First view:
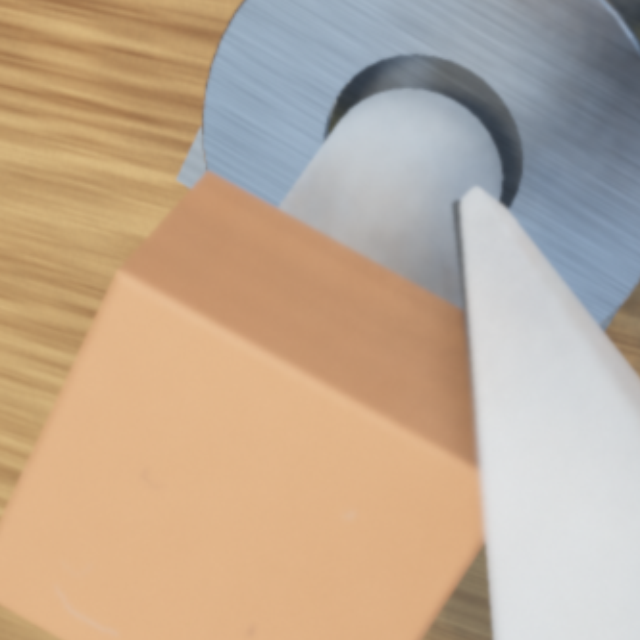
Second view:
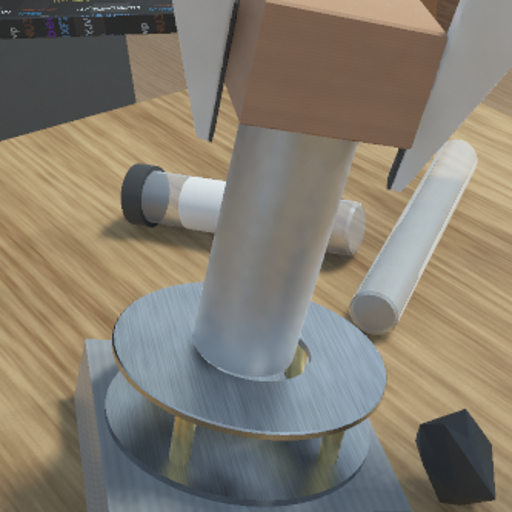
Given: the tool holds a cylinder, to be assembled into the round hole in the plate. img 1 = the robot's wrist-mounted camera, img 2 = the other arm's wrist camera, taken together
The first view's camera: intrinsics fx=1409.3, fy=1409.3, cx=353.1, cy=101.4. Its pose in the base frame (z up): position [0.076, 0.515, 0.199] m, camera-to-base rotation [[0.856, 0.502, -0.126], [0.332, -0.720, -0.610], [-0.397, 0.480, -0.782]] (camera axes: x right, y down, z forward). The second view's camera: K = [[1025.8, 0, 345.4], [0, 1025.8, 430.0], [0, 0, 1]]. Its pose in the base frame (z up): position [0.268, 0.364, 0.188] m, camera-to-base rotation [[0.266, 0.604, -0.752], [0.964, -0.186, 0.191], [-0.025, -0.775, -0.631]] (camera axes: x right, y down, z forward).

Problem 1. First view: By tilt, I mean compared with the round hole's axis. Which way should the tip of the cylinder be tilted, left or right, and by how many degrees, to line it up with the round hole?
Right, 5 degrees
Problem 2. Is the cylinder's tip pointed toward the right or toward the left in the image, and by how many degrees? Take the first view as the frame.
Toward the left, 5°
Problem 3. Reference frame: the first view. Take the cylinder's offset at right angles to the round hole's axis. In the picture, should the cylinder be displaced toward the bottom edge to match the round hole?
No
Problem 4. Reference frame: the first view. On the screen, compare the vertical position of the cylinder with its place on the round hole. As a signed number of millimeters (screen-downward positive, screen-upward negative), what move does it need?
-2.7 mm
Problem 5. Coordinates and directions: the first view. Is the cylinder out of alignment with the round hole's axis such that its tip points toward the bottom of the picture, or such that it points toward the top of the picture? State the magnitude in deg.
0°
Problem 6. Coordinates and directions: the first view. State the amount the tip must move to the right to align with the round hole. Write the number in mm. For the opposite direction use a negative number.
0.9
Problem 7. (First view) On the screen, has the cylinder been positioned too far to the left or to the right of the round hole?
It has been positioned too far to the left.
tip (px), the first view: (412,174)
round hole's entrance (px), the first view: (421,153)
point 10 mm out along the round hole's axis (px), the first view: (401,178)
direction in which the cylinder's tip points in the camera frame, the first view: [0.22, -0.30, 0.93]
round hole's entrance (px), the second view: (253,348)
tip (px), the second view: (243,344)
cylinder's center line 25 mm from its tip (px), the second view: (266,256)
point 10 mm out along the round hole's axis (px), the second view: (260,312)
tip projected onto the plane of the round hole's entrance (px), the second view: (242,348)
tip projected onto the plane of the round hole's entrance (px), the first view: (414,171)
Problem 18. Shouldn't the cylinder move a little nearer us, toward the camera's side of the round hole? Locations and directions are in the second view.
No
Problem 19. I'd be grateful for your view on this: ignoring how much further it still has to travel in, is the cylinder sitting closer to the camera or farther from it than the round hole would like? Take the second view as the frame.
closer
